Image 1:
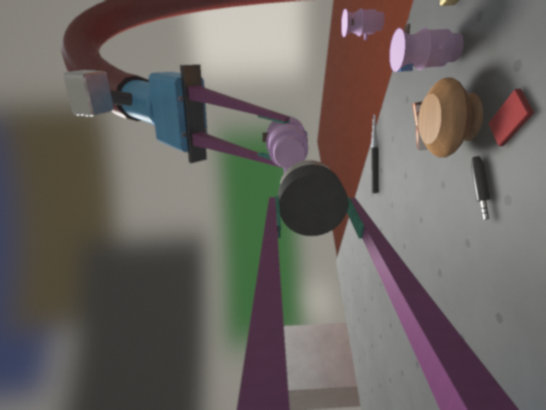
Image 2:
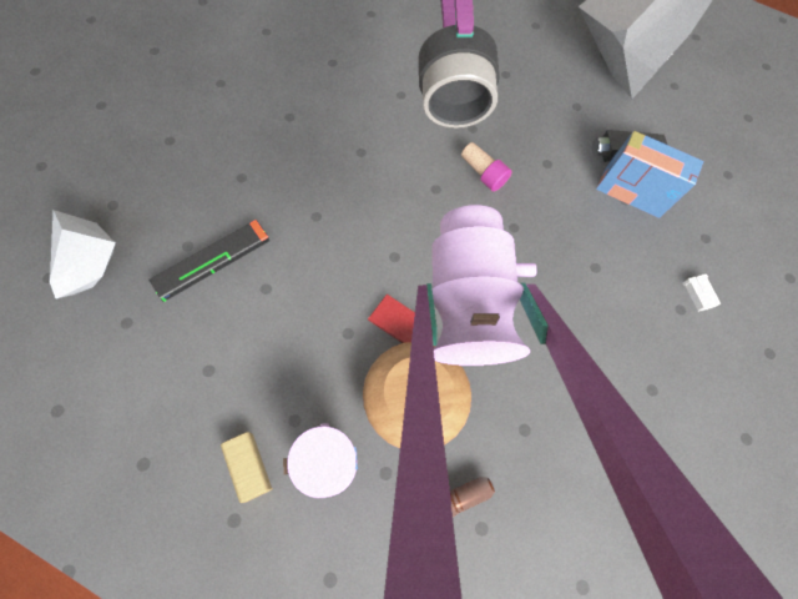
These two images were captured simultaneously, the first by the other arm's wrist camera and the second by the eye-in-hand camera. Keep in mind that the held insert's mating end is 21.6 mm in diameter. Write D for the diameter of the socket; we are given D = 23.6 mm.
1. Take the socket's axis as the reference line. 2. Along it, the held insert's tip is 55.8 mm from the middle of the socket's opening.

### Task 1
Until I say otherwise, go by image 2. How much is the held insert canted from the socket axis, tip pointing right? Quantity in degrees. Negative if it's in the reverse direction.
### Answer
0
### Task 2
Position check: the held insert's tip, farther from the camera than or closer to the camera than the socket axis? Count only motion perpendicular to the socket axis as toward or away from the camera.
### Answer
Closer
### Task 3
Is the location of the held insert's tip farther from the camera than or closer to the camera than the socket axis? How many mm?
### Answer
Closer, 5.9 mm
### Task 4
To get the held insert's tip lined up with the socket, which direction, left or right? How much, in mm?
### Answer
Left, 1.3 mm
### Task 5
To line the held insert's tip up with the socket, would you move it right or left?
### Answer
Left
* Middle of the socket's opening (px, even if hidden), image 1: (307,186)
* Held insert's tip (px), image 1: (289,154)
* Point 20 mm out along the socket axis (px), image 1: (304,172)
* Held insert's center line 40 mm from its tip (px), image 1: (286,138)
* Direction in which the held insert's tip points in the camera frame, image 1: [0.02, 0.44, -0.90]
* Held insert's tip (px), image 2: (470,220)
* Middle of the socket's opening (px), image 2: (460,103)
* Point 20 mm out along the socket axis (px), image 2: (462,145)
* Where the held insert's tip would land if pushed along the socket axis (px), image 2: (462,92)
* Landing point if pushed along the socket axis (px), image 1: (296,187)
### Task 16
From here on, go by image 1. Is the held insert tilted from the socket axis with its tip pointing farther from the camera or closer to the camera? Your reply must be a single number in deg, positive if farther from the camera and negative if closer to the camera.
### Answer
0
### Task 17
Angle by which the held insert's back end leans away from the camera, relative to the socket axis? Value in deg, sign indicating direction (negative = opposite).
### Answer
0
